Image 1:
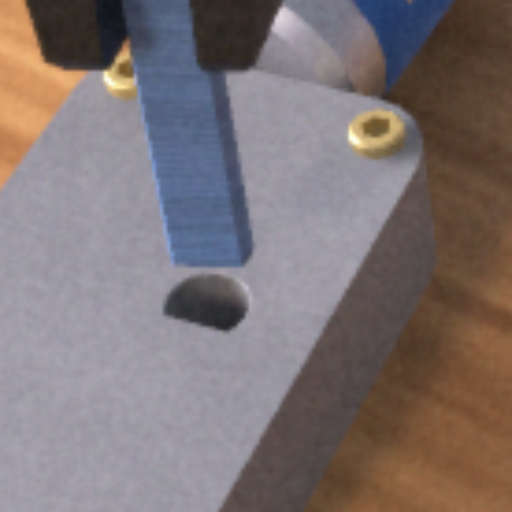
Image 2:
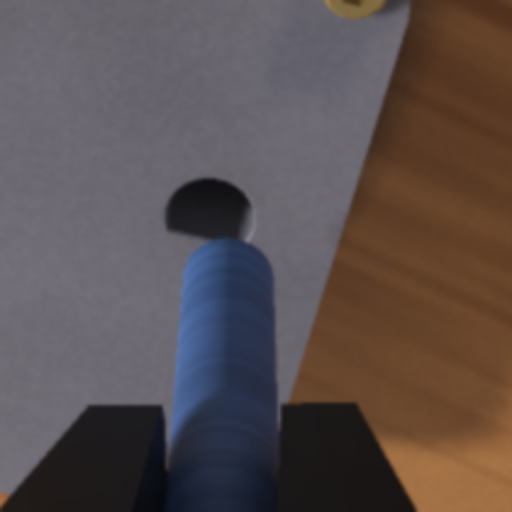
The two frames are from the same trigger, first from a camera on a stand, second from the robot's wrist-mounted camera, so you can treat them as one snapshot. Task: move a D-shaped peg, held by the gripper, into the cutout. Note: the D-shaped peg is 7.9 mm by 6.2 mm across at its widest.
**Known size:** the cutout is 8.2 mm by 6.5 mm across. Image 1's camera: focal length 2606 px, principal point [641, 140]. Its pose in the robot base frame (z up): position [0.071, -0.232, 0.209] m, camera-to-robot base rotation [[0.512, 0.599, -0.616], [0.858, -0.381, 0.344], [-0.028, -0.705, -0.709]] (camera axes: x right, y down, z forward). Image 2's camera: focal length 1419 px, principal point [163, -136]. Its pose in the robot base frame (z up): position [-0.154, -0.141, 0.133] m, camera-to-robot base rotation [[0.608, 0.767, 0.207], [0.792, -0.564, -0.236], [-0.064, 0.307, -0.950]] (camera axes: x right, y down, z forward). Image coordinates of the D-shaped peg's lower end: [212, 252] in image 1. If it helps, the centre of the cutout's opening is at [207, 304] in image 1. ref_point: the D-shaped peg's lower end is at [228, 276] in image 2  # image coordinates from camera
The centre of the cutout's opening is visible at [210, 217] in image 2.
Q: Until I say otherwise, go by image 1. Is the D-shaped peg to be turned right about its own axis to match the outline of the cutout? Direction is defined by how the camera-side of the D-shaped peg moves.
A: no

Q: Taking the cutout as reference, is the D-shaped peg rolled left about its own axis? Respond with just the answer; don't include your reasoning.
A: no

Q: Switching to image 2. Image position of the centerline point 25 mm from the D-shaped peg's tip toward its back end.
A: [223, 469]

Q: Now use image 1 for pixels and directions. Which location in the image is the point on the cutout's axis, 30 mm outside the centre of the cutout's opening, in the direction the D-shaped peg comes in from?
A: [158, 84]

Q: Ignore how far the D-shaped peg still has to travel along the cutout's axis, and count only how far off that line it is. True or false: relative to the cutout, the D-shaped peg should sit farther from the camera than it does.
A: True

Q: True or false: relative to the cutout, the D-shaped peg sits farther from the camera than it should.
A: False

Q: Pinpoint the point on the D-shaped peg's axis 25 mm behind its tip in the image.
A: [176, 54]

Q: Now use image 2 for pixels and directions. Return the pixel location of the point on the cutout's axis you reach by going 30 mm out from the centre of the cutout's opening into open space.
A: [196, 440]

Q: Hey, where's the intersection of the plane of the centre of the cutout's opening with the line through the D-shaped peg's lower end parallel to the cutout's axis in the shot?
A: [230, 223]

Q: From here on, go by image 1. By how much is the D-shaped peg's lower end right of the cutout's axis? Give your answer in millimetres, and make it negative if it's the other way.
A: +2

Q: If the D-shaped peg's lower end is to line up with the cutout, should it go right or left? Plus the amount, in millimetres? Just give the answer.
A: left, 2 mm

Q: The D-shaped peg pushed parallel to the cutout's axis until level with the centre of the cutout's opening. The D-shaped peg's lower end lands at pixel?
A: [225, 310]

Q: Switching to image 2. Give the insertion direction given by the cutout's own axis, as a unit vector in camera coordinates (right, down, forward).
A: [0.06, -0.31, 0.95]

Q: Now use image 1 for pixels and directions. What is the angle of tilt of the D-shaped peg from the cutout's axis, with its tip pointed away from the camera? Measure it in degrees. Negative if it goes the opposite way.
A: -2

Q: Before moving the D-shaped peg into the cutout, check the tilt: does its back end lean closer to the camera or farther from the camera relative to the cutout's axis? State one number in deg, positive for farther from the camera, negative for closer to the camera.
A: +2
